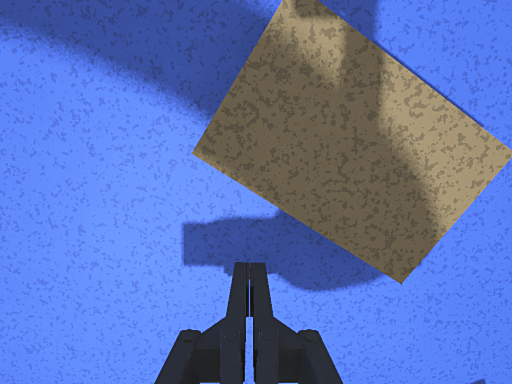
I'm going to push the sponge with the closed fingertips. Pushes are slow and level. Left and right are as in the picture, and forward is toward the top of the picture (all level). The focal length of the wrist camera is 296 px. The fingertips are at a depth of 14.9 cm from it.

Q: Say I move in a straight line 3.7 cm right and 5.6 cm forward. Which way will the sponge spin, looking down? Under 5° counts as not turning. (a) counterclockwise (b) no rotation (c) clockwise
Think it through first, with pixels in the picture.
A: The push goes from [249, 277] to [331, 167].
In the picture, it goes mostly up.
The center of mass is at [343, 148].
The push's line passes through the center of mass.
Pushing up, through the center of mass, slides it with almost no turn.
Answer: b
